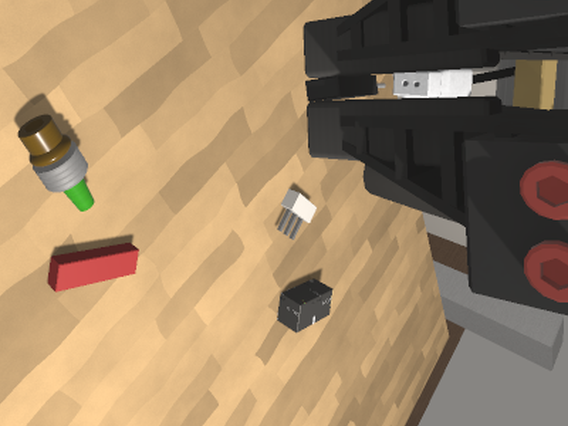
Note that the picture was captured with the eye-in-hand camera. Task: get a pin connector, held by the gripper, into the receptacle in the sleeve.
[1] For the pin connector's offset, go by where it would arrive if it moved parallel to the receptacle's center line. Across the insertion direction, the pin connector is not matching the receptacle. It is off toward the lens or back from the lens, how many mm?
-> Toward the lens, 3 mm.
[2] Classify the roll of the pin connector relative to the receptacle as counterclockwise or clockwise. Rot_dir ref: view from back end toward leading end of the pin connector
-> Counterclockwise
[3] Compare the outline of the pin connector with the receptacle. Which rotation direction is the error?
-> Counterclockwise
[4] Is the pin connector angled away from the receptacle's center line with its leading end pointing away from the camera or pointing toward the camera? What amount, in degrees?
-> 0°
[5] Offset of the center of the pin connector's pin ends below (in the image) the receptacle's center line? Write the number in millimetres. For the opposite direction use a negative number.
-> 0
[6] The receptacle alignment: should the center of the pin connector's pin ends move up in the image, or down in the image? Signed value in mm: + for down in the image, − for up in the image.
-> 0
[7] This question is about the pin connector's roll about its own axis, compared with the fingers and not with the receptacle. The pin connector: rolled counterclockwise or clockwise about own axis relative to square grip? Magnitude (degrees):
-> Counterclockwise, 5°
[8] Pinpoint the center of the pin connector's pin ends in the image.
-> (376, 86)
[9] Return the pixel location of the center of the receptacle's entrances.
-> (410, 83)
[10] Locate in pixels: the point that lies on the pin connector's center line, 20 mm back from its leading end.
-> (322, 88)
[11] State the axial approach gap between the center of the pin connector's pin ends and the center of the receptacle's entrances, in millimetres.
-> 24 mm
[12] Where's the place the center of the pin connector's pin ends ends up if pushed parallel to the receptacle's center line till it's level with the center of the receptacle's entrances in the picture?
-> (423, 84)
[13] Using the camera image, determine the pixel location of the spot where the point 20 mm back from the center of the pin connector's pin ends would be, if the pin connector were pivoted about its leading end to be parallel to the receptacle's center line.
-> (322, 88)
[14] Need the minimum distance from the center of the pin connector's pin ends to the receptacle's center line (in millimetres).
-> 3 mm
